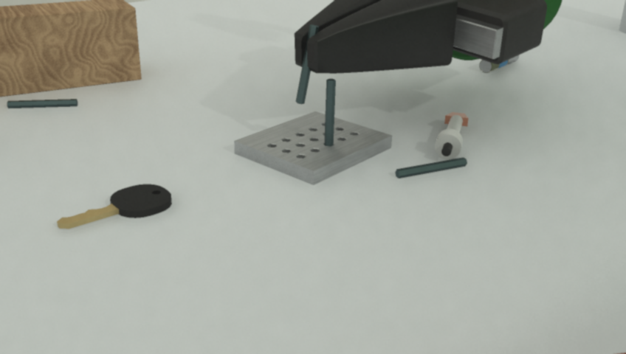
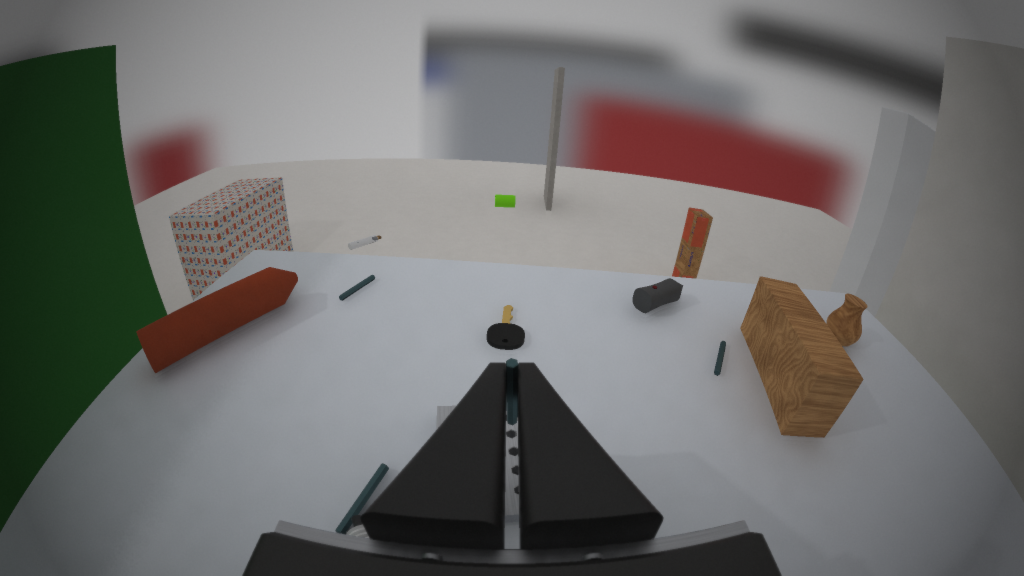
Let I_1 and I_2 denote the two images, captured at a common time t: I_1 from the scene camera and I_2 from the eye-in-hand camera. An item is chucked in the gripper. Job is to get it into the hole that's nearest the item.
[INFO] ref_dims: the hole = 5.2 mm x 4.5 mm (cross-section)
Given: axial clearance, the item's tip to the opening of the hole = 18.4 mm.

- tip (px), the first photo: (299, 103)
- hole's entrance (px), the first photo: (300, 134)
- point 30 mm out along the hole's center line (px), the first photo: (301, 79)
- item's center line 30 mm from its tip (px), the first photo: (310, 45)
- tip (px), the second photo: (512, 421)
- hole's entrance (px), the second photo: (514, 451)
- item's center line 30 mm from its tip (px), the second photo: (512, 379)
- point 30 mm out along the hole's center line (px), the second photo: (519, 407)
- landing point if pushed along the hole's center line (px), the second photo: (509, 446)
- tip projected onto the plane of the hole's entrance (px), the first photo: (299, 136)

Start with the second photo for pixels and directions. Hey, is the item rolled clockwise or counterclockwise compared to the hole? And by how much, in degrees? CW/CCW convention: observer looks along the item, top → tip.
Unclear from this view: probably between 7° clockwise and 23° counterclockwise. I'd look again from closer, or from another side.

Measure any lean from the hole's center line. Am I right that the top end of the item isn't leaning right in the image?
Yes

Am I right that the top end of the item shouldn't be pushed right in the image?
No

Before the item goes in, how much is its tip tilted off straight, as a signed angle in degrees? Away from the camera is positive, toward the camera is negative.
+10°

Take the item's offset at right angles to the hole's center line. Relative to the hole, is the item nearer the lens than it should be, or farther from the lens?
Farther

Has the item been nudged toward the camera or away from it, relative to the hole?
Away from it

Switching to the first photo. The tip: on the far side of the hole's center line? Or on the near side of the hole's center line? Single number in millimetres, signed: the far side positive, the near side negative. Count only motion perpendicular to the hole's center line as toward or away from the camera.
-3.3
